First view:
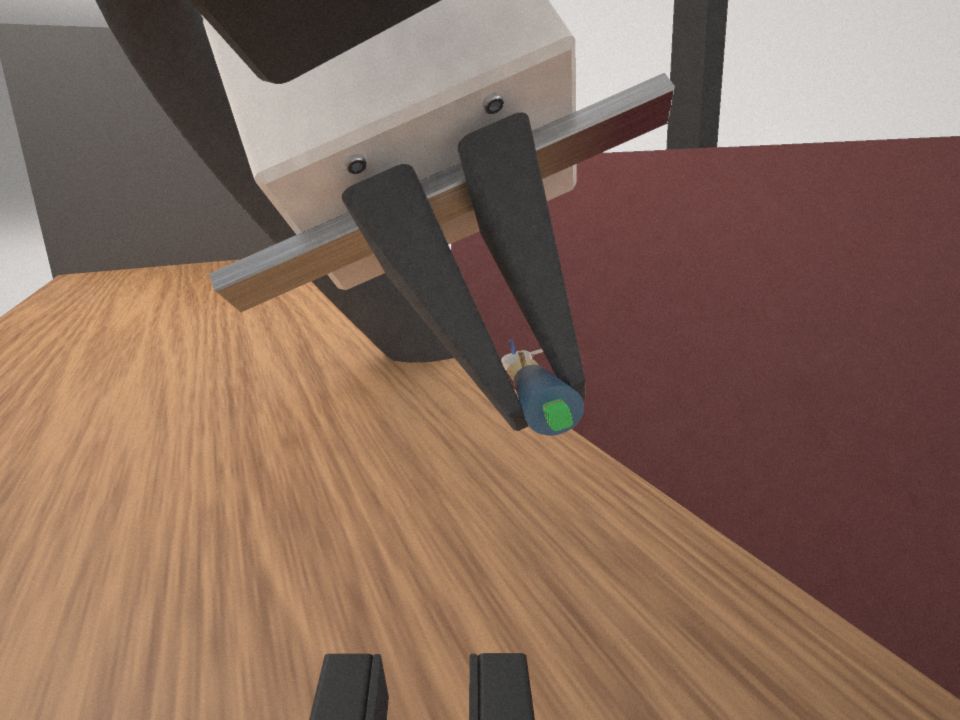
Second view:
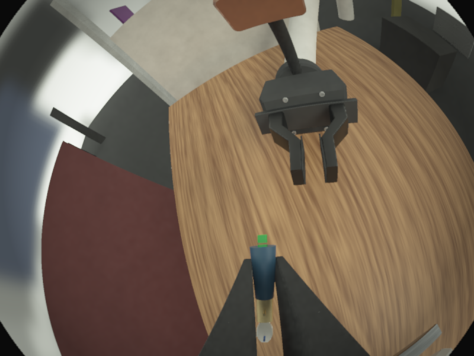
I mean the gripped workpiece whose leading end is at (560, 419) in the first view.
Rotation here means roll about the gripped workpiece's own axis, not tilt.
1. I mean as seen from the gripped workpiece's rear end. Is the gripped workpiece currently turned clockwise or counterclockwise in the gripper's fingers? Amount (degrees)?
7.6° counterclockwise
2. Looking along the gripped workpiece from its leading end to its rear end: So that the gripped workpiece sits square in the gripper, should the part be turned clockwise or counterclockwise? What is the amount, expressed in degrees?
7.6° counterclockwise
